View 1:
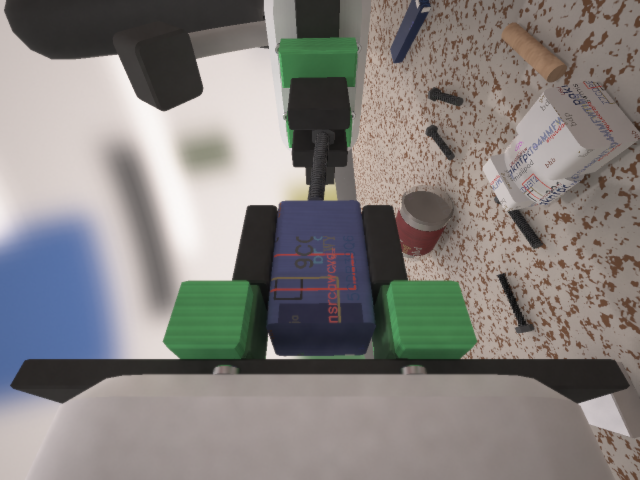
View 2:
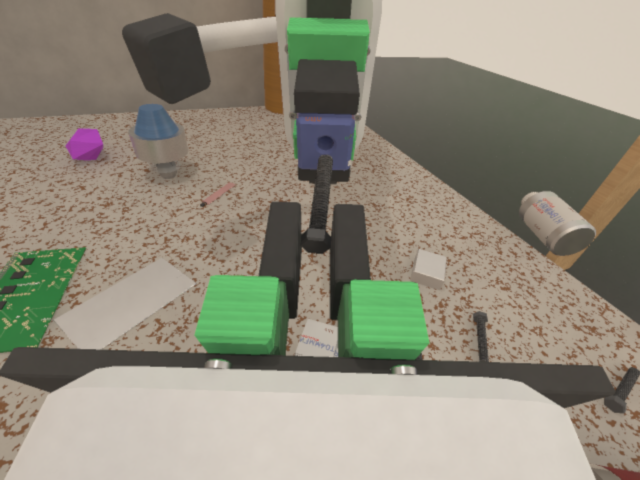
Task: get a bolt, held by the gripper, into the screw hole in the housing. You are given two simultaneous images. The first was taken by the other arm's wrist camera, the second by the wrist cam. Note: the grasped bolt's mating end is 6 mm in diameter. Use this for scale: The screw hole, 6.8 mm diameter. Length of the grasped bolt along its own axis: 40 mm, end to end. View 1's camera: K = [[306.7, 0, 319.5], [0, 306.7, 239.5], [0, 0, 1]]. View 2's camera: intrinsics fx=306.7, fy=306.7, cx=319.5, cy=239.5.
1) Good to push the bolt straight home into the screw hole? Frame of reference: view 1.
Not yet. Swing the bolt's tail end 5° left and 4° away from the camera, pivoting on its tip. Then push it straight in.
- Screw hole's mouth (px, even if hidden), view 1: (314, 221)
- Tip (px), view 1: (315, 202)
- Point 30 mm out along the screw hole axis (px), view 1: (314, 165)
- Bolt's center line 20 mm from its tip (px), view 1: (319, 164)
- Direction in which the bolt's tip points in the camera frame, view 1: [-0.08, 0.82, -0.56]
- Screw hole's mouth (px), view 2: (325, 145)
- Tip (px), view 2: (325, 159)
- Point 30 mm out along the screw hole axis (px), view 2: (324, 196)
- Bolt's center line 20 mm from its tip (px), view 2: (321, 198)
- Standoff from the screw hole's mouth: 9.3 mm
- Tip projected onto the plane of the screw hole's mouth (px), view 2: (325, 145)
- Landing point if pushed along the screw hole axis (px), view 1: (315, 222)
